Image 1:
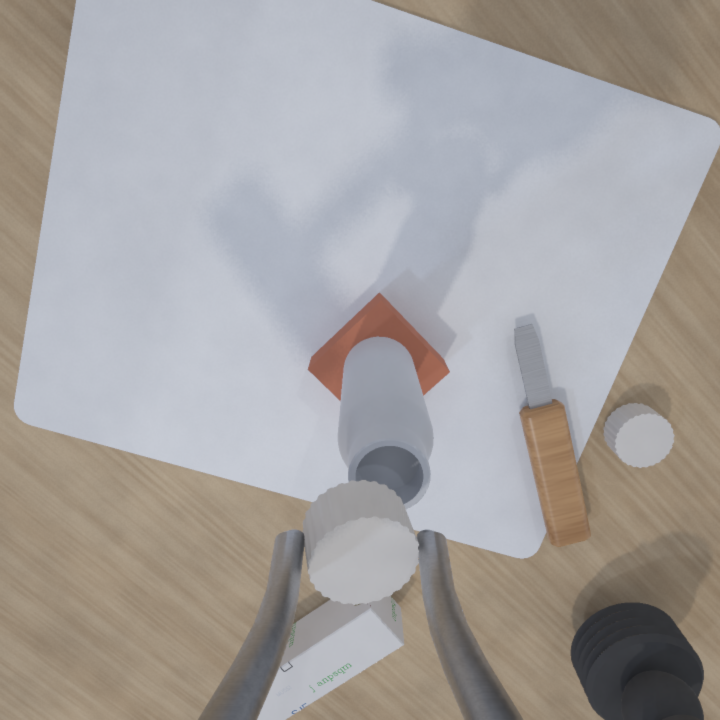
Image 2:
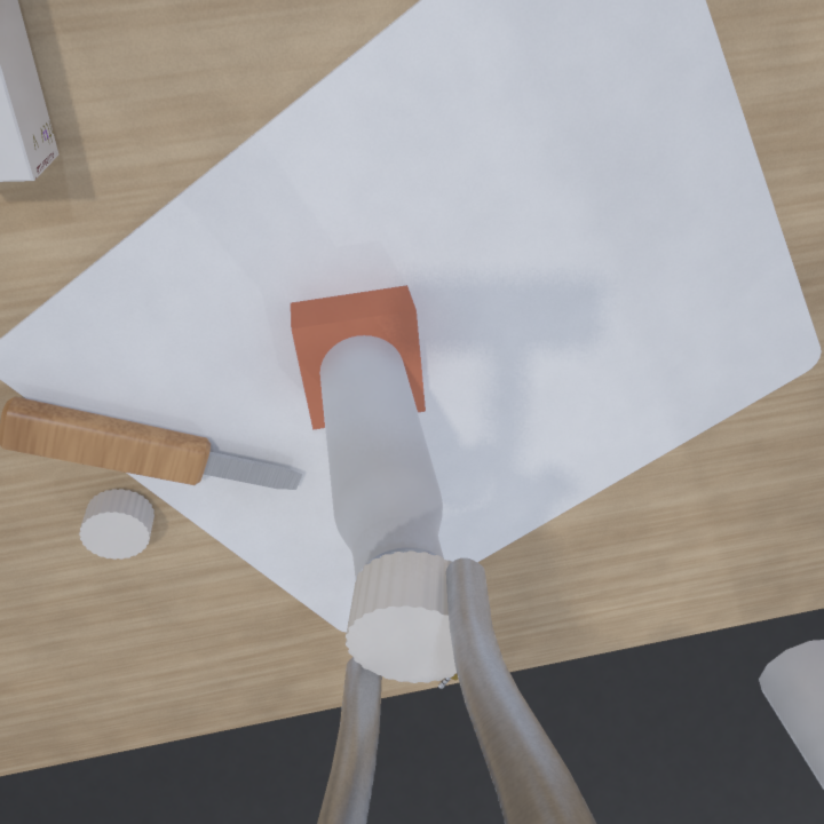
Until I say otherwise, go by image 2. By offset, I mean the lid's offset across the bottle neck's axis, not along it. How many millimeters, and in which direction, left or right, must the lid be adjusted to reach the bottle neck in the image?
2.5 mm, left
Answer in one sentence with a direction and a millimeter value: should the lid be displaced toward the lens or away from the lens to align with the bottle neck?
It should be displaced 11.5 mm away from the lens.
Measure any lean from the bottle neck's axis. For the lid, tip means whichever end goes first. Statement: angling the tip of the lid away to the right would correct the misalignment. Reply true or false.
false
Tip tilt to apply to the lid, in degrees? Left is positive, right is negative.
+13.6°
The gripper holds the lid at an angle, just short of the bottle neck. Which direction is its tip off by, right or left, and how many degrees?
Right, 13.6 degrees
